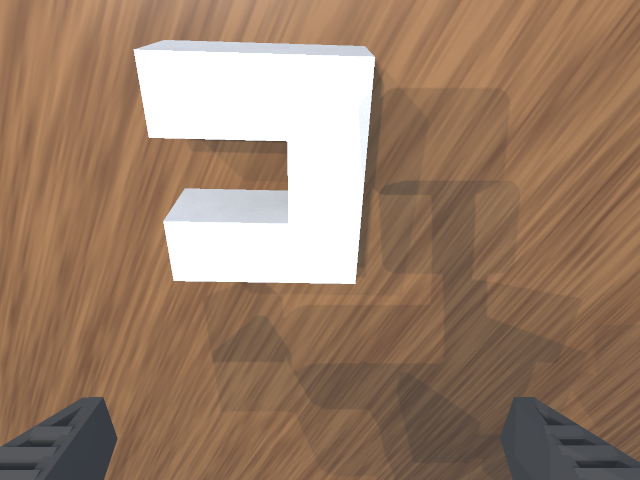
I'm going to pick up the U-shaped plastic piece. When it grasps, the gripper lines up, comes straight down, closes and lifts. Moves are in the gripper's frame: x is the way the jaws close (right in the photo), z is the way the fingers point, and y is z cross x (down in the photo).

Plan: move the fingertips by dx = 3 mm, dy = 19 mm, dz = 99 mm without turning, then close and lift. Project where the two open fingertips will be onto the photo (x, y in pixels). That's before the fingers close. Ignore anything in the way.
(215, 257) and (418, 258)

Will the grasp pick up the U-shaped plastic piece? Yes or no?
No

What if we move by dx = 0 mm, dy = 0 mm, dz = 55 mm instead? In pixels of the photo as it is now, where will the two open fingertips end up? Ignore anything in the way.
(176, 280) and (444, 282)

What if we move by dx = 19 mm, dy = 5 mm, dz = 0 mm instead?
(197, 432) and (580, 432)

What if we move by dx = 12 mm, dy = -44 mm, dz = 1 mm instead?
(126, 256) and (624, 259)

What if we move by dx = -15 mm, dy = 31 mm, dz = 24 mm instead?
(117, 417) and (409, 417)

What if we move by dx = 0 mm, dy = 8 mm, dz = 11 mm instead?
(134, 404) and (483, 404)

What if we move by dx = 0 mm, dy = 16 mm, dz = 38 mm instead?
(169, 350) and (450, 351)

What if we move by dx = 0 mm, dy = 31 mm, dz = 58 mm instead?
(190, 343) and (429, 343)
